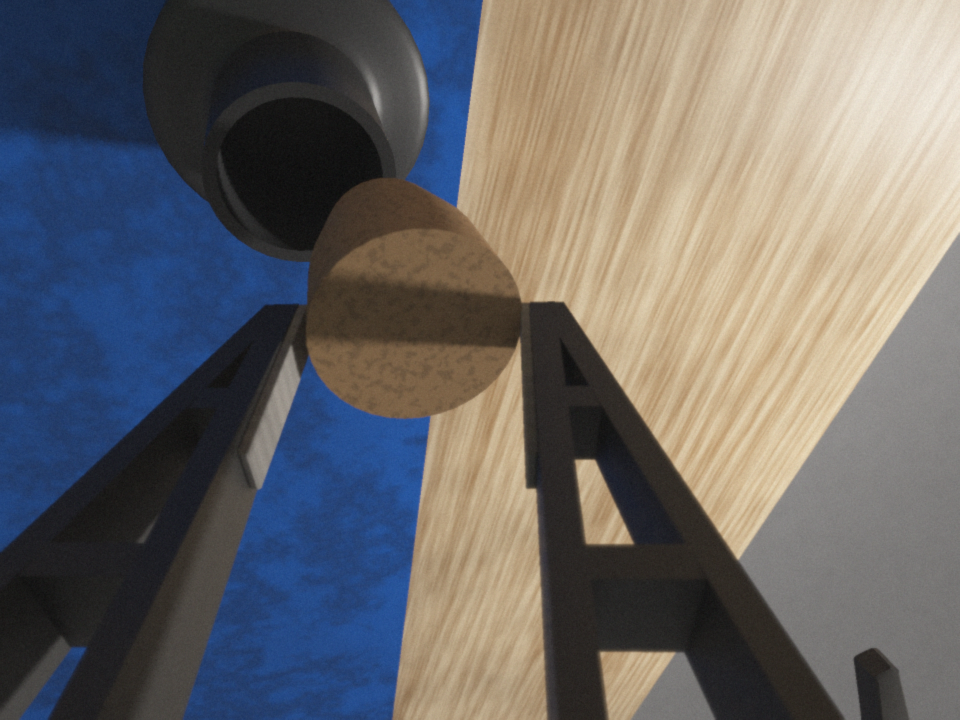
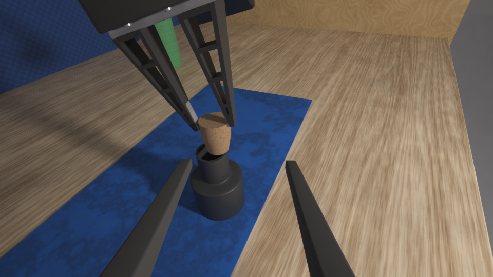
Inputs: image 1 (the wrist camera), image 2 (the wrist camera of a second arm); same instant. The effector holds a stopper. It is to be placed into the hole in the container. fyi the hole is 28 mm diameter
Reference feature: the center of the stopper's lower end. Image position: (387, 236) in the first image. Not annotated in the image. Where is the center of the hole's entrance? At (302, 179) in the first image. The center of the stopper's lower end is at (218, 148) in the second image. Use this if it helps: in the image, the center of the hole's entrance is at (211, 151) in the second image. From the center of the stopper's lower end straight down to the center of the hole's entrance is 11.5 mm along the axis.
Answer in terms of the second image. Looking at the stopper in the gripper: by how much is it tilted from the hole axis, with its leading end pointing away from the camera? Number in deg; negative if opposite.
-4

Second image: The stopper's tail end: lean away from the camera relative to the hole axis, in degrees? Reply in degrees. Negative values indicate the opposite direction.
4

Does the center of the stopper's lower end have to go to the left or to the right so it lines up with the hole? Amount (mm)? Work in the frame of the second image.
Left, 7.6 mm

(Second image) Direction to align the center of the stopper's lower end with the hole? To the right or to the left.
Left

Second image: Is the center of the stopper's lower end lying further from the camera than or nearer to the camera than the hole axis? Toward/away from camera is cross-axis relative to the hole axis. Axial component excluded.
Nearer

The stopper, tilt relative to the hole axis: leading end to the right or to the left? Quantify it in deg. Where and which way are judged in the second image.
Left, 2°

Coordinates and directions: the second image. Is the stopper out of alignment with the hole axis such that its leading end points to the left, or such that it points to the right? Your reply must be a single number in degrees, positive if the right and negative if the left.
-2
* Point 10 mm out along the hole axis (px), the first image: (305, 204)
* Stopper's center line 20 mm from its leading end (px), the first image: (404, 290)
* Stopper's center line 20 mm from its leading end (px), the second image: (215, 131)
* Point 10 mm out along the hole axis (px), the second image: (209, 143)
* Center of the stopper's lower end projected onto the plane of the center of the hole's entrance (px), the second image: (219, 157)
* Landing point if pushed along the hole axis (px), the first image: (378, 207)
